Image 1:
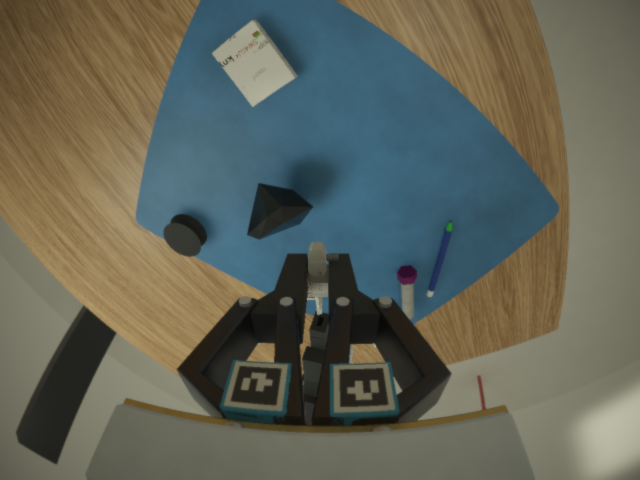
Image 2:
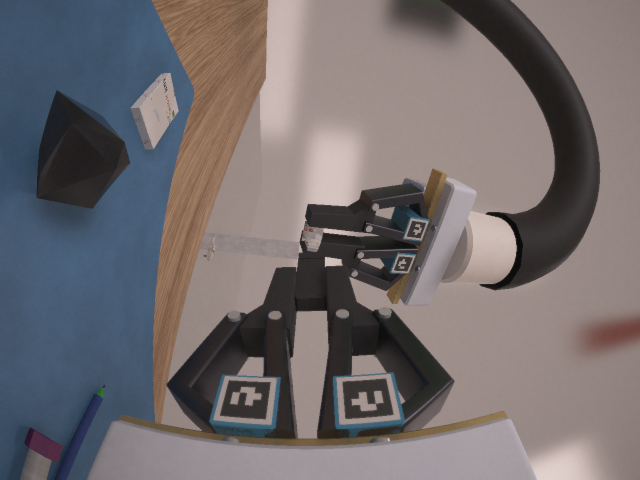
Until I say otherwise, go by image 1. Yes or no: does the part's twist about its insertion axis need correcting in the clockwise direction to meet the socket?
Yes
